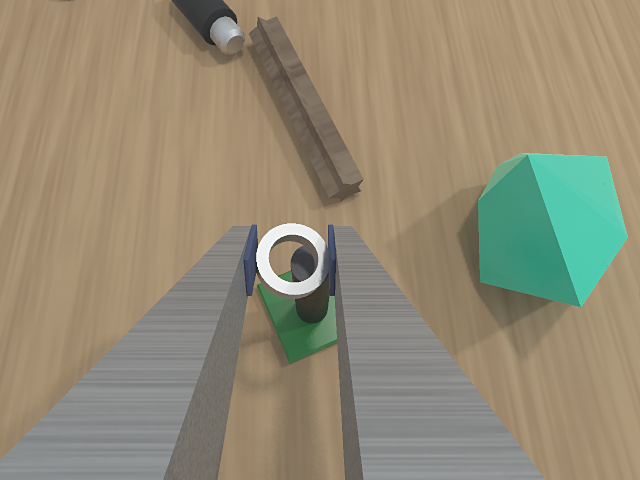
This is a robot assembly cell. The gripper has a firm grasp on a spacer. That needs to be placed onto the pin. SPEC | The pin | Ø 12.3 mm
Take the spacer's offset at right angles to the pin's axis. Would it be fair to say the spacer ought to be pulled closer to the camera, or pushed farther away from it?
pushed

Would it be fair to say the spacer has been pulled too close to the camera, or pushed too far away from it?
pulled

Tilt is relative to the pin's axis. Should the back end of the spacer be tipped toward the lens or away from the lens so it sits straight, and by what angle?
Away from the lens, 4°

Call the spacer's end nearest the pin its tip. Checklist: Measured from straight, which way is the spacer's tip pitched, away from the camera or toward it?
The tip is pitched 4° away from the camera.

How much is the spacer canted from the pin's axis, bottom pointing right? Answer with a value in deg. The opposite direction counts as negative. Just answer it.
-10

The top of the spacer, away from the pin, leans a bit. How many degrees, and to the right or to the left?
10° to the right

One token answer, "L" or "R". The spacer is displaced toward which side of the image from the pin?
L

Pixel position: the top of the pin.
(311, 263)

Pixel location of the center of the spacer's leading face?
(290, 264)

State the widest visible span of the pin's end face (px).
43 px

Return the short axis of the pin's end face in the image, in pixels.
40 px

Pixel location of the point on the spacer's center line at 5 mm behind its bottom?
(293, 258)

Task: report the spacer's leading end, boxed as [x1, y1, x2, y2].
[255, 230, 325, 299]

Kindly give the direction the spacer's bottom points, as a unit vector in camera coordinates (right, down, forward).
[-0.18, 0.33, 0.93]

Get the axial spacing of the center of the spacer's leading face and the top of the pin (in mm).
6.7 mm

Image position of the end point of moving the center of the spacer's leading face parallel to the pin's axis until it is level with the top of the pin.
(291, 272)

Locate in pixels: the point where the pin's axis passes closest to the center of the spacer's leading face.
(311, 254)
